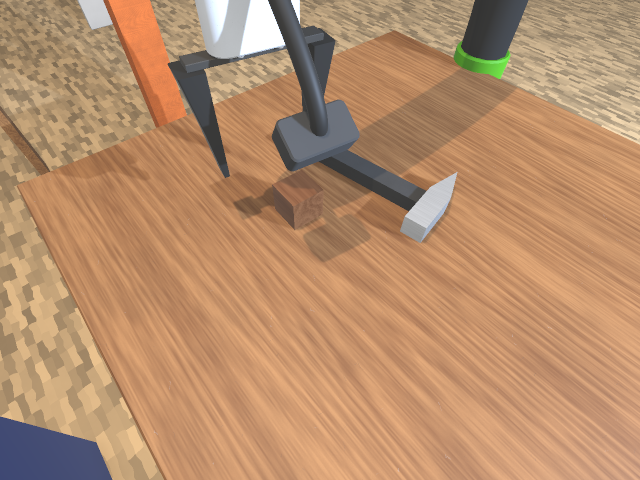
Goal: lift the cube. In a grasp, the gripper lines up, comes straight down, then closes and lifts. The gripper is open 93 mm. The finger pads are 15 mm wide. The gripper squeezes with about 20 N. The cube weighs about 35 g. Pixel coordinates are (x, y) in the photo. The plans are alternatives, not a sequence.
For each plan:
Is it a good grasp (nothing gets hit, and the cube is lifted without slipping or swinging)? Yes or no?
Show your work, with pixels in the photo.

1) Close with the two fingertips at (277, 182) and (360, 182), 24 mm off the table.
Way in: clear.
The fingers overlap it by 15 mm from their tips.
They meet a corner or a slope.
That's too steep for friction to hold.
Answer: No

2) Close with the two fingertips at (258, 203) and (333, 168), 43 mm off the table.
Way in: clear.
Between the pads: nothing. They close 4 mm short of it.
Answer: No
